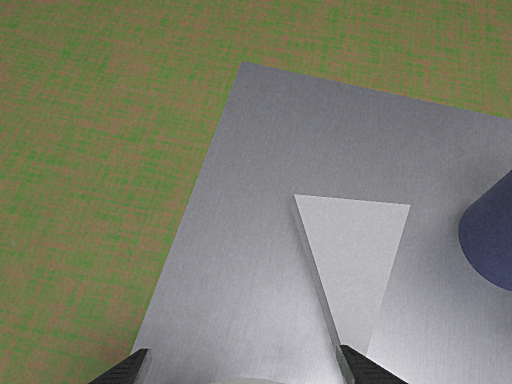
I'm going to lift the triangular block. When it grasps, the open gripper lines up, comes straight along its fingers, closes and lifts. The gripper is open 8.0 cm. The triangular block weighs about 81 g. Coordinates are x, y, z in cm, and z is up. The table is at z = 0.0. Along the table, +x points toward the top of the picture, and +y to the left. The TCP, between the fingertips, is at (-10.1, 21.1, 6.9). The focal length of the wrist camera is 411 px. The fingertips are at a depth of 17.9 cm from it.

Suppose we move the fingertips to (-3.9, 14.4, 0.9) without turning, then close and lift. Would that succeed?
Yes.

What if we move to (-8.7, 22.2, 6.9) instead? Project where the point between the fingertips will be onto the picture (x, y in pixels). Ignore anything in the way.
(220, 321)

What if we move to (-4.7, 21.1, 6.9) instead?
(245, 237)
